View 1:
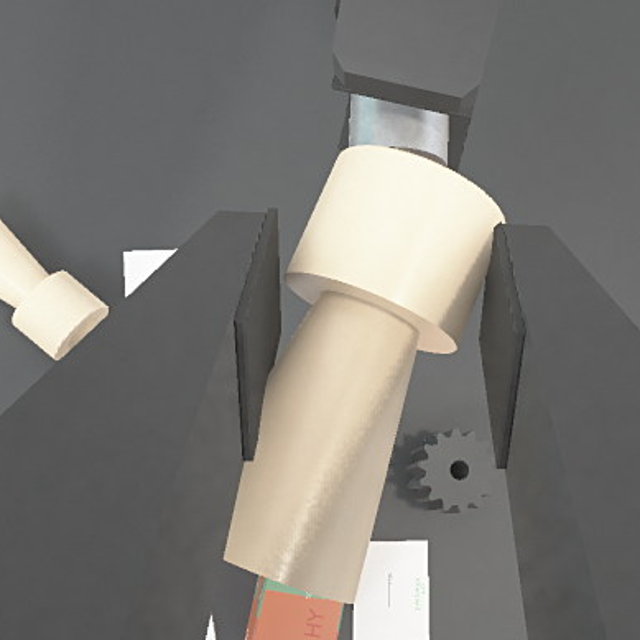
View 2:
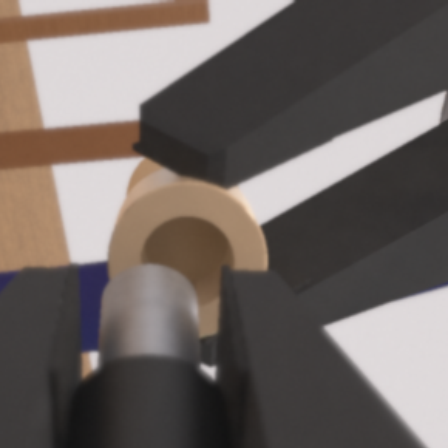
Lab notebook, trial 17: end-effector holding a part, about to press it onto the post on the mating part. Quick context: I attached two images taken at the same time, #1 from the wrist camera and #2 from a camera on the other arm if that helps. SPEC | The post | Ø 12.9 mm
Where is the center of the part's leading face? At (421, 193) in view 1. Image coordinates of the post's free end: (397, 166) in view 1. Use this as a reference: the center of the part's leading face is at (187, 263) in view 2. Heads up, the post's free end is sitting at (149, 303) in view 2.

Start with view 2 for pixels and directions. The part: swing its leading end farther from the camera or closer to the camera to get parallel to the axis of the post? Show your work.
Leading end at (187, 263)
30 mm back along its center line: (184, 220)
If it were straight, that would be at (182, 159)
The difference has a component of 54.8 px farther from the camera
At about 5.3 px/mm, that's 54.8 / 5.3 = 10.3 mm
Its back end leans asin(10.3 / 30) = 20° that way, so its leading end points closer to the camera
Answer: Farther

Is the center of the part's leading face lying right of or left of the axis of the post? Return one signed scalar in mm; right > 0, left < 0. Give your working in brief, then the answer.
Leading end at (187, 263), post at (149, 303)
Gap along the axis ≈ 5.3 mm
Pushed straight on, it lands at (188, 286)
Its miss has a component of 39.0 px right
Scale that way ≈ 7.45 px/mm
Offset = 39.0 / 7.45 = 5.2 mm
Answer: 5.2

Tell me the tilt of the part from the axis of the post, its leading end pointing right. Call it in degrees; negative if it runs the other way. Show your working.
Leading end at (187, 263)
30 mm back along its center line: (184, 220)
If it were straight, that would be at (182, 159)
The difference has a component of 1.7 px right
At about 5.95 px/mm, that's 1.7 / 5.95 = 0.3 mm
Its back end leans asin(0.3 / 30) = 1° that way, so its leading end points left
Answer: -1

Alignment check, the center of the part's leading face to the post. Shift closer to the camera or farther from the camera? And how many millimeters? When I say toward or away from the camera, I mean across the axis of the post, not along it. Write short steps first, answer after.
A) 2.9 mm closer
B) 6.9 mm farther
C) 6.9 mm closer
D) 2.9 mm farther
View 2: leading end at (187, 263), post at (149, 303)
View 1: leading end at (421, 193), post at (397, 166)
Let g be the gap along the axis, d the offset away from view 2's camera, and s the offset to the right in view 2
s ≈ 5.2 mm
In view 2 it looks 5.7 mm out along the axis: 0.6 g - 0.8 d + 0.03 s = 5.7
In view 1 it looks 3.2 mm out along the axis: 0.93 g - 0.02 d - 0.36 s = 3.2
Solving: g = 5.4 mm, d = -2.9 mm
Answer: D
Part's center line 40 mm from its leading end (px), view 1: (291, 500)
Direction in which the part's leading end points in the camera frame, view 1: [0.37, -0.91, 0.21]
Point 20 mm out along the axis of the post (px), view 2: (150, 224)
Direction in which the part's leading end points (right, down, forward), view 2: [0.02, 0.37, -0.93]
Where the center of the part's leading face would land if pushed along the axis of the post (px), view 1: (423, 152)
